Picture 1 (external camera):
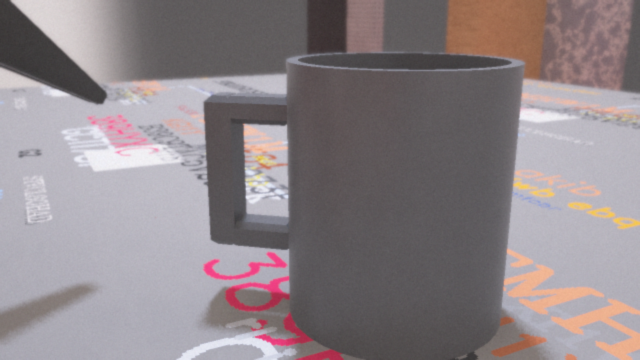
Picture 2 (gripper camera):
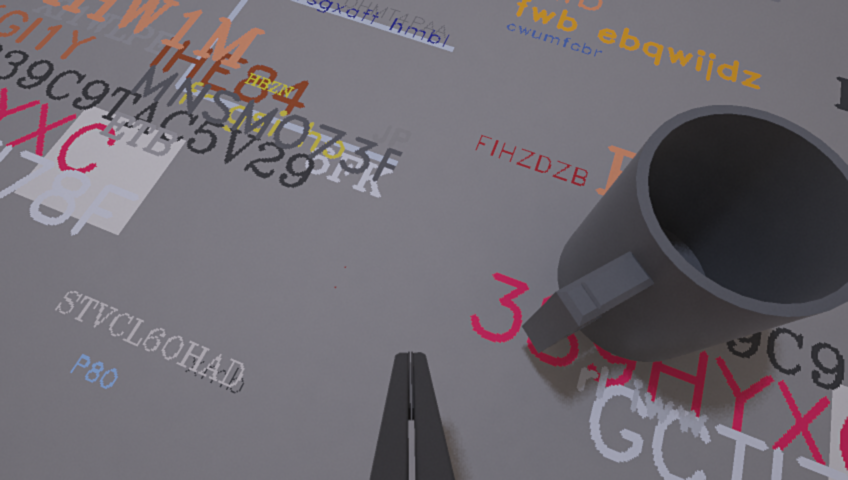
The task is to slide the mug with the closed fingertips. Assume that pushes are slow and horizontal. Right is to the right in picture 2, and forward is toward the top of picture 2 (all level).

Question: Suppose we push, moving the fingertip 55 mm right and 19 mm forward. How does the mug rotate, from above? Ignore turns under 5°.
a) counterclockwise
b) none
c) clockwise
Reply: b

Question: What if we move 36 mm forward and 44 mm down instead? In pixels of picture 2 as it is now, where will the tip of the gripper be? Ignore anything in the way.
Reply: (411, 284)

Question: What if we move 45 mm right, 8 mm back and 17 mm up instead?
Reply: (590, 378)

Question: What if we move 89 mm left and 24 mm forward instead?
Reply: (117, 276)
